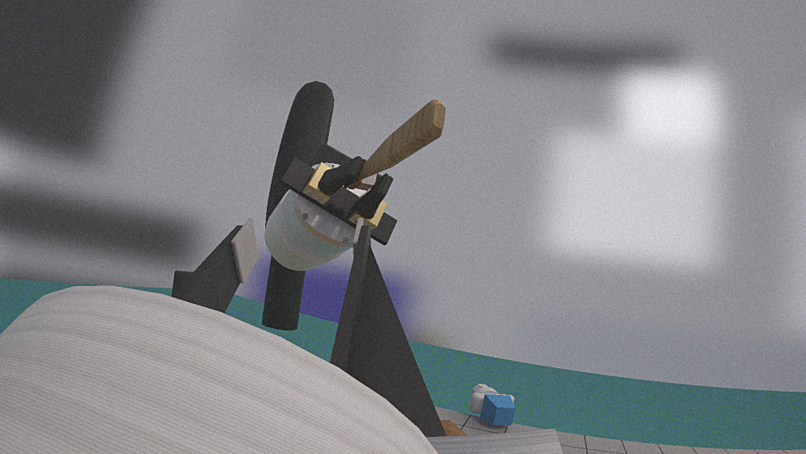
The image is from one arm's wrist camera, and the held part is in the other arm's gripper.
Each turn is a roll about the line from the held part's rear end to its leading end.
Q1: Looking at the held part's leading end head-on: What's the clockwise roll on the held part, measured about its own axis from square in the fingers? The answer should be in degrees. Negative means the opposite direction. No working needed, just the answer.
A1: -20
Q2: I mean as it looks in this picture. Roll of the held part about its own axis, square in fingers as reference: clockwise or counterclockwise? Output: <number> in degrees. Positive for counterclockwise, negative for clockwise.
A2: 20
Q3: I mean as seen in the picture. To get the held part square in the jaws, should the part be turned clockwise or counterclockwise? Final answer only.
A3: Clockwise
